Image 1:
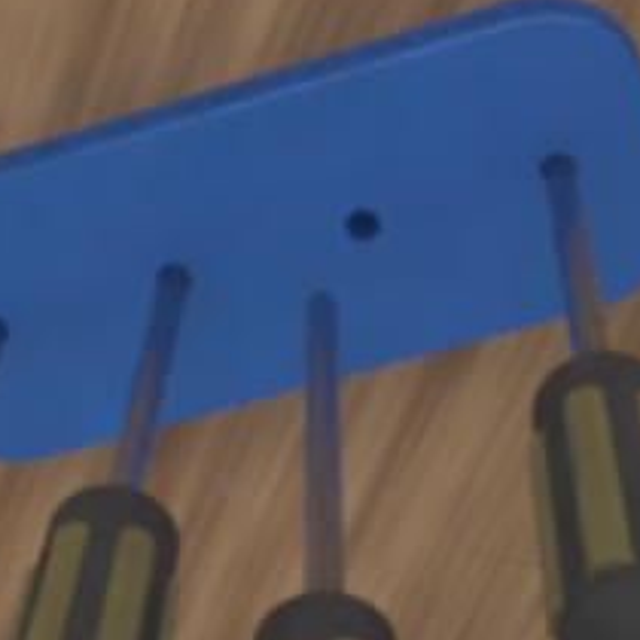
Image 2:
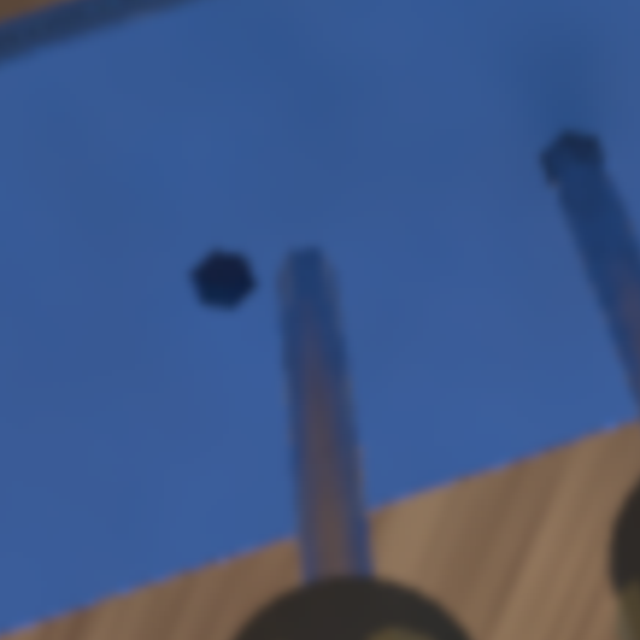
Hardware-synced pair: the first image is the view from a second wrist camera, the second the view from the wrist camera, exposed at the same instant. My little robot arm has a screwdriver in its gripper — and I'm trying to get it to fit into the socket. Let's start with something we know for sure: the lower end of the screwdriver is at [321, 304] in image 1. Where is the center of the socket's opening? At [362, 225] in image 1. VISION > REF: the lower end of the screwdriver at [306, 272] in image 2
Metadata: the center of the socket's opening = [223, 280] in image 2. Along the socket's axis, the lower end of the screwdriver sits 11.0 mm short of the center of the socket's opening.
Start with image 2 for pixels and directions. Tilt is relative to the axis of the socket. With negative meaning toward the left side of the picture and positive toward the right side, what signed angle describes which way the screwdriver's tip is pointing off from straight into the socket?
+2°
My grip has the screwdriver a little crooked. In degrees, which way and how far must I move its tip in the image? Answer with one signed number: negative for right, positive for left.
2°
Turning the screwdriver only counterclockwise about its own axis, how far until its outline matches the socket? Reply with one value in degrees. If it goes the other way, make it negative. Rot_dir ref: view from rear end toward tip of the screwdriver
-14
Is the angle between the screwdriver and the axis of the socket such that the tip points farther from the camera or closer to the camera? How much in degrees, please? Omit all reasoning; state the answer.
3 deg farther
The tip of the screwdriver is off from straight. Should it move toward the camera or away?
toward
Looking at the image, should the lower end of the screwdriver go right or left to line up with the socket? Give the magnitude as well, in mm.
5.0 mm left
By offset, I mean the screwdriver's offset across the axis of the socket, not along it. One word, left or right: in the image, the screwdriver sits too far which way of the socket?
right
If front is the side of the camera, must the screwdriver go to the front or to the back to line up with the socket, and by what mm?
To the back, 3.9 mm.
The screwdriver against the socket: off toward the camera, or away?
toward the camera
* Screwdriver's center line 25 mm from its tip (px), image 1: [322, 425]
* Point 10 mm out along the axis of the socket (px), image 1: [361, 262]
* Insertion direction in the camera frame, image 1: [0.05, -0.43, 0.90]
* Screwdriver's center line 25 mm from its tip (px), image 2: [321, 421]
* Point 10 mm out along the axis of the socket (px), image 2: [232, 341]
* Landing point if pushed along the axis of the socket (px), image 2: [293, 207]
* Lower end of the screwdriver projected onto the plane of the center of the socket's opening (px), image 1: [324, 262]
